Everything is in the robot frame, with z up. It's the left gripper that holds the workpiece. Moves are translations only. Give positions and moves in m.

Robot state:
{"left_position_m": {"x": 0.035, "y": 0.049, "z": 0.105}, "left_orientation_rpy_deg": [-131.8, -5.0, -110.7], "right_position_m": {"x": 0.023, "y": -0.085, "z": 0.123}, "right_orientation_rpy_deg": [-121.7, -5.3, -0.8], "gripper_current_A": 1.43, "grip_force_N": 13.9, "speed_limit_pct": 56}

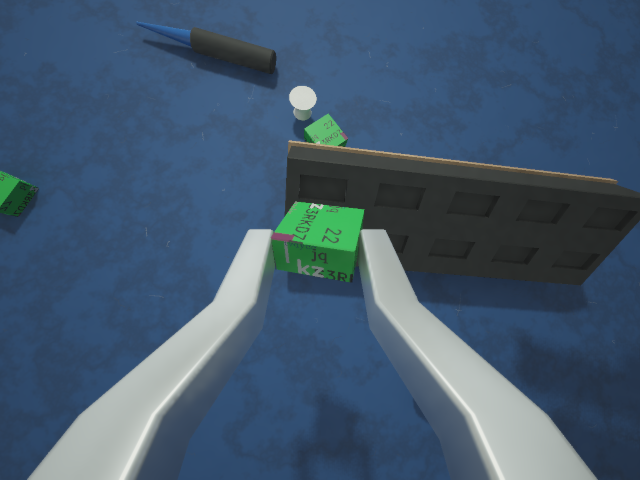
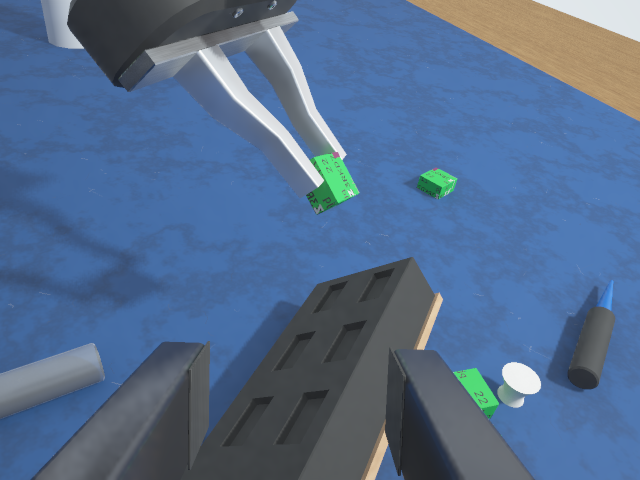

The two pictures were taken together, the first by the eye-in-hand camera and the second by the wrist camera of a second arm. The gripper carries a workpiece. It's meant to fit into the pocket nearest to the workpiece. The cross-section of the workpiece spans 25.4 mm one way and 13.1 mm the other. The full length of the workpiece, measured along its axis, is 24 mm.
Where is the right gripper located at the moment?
{"x": 0.023, "y": -0.085, "z": 0.123}
